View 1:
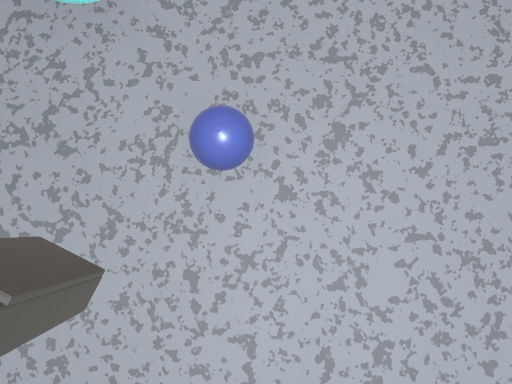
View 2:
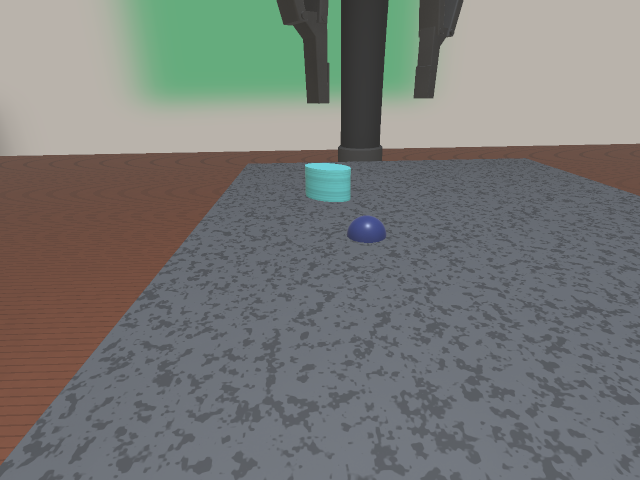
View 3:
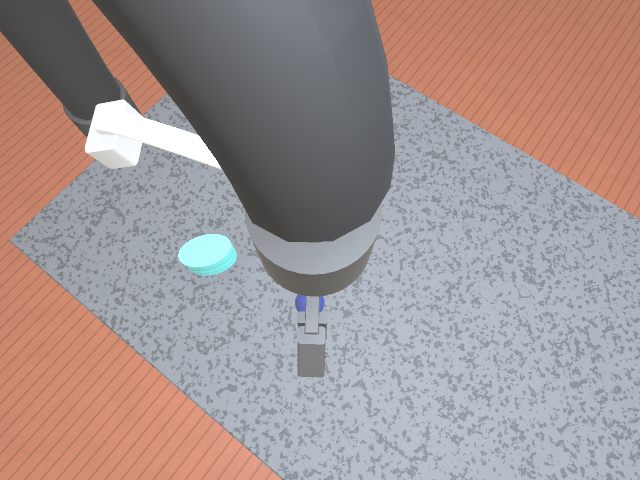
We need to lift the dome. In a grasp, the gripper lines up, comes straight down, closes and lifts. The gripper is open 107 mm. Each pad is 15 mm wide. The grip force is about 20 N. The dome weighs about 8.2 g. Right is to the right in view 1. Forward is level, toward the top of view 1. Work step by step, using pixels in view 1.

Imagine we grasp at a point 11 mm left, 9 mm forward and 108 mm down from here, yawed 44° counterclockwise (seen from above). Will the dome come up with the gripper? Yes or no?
Open fingertips: (184, 39) and (242, 224)
Their height above the table: 12 mm
Way in: clear.
The fingers overlap it by 7 mm from their tips.
They meet a corner or a slope.
That's too steep for friction to hold.
Answer: No
